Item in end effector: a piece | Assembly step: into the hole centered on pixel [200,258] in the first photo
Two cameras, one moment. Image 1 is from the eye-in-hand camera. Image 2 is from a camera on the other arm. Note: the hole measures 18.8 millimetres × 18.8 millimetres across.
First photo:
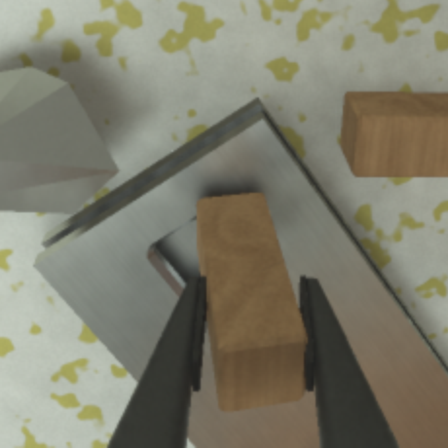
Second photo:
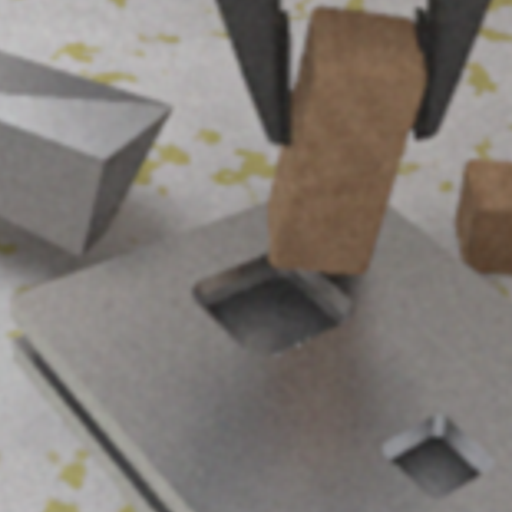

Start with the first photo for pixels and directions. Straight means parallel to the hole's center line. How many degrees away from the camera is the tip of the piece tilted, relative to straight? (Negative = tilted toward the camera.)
-7°

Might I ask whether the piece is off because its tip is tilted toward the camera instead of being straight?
Yes

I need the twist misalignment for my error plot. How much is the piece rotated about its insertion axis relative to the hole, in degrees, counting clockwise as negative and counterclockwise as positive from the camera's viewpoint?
-33°

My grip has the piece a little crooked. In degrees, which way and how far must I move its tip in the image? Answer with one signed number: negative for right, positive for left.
-5°

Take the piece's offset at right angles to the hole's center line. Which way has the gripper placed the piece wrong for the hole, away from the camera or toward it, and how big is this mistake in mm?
Toward the camera, 13 mm.

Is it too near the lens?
Yes

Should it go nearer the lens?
No

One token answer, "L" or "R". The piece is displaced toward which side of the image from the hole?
R

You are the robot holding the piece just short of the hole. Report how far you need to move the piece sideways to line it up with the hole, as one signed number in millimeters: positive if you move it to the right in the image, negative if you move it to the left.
-8 mm

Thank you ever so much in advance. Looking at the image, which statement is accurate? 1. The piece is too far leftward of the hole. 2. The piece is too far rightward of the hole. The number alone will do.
2
